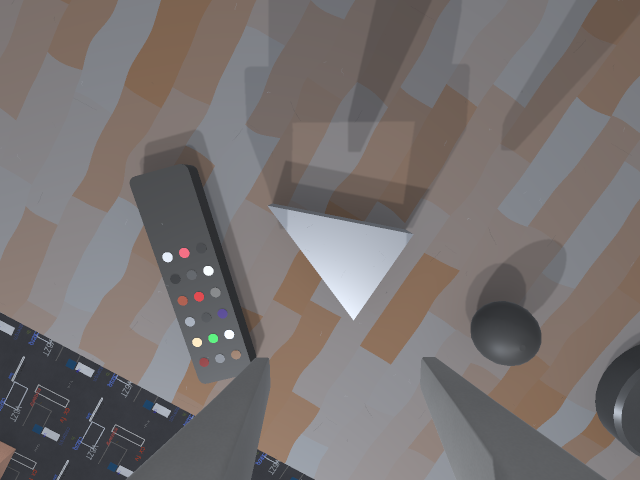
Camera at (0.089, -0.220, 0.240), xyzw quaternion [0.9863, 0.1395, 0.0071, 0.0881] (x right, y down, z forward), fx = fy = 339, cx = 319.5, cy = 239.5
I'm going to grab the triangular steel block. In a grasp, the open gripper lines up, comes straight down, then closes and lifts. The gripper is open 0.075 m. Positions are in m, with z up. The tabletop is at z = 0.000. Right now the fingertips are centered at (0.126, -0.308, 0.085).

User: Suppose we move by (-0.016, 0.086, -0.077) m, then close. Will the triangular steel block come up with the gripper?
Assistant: No

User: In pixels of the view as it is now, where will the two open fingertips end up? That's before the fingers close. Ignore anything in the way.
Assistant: (296, 192) and (407, 190)
